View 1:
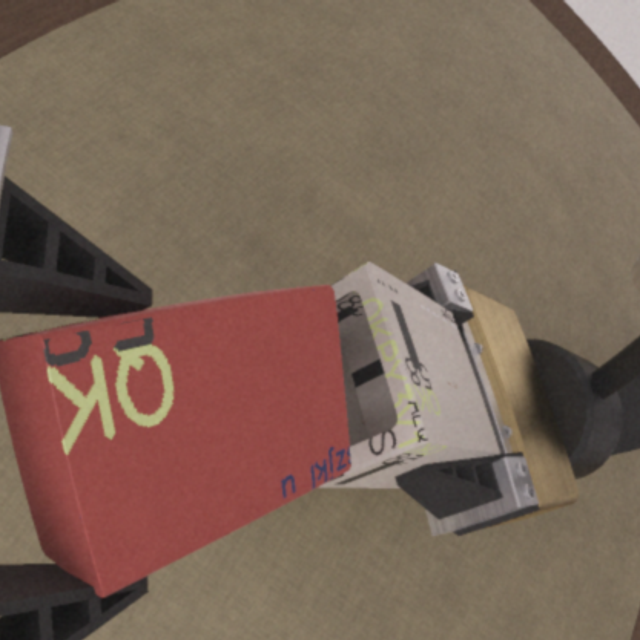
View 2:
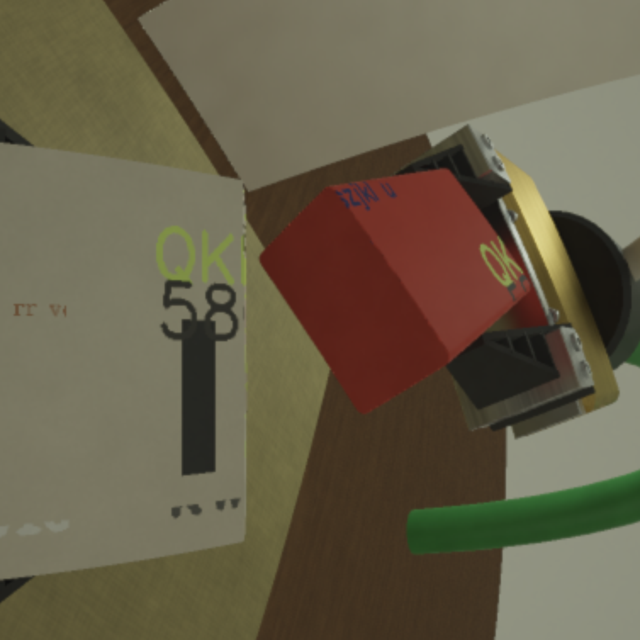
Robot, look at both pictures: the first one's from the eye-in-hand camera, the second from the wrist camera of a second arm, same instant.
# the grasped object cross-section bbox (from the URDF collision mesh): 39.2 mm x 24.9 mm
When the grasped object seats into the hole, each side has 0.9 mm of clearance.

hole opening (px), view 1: [339, 373]
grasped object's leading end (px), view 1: [298, 378]
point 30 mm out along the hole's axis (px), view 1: [263, 352]
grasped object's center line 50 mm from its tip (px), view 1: [90, 446]
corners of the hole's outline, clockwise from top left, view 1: [287, 330], [357, 287], [400, 425], [319, 459]
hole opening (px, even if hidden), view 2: [185, 362]
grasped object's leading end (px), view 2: [347, 304]
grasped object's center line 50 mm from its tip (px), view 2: [444, 257]
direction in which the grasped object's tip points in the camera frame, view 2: [-0.70, 0.30, -0.65]
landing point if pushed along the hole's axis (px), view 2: [211, 294]
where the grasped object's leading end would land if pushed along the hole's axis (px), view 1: [374, 397]
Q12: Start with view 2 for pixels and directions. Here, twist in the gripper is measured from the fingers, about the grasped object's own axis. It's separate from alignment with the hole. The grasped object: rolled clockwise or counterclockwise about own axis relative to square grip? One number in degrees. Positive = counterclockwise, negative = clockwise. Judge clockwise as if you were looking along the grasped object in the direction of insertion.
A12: -7
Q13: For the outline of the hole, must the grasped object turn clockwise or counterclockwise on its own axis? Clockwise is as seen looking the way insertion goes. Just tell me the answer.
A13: counterclockwise
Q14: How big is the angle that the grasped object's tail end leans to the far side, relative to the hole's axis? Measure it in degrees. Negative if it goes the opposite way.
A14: 13
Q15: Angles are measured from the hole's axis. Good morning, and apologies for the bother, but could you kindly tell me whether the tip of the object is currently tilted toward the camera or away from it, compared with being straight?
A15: Toward
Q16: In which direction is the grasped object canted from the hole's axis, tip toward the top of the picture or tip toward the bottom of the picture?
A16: down
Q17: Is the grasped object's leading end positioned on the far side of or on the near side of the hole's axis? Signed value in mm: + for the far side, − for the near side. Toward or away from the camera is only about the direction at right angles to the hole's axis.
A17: -7.7
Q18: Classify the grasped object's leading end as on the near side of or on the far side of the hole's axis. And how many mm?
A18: near side, 7.7 mm
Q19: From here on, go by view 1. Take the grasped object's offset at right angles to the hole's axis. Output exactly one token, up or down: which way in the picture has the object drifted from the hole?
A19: down
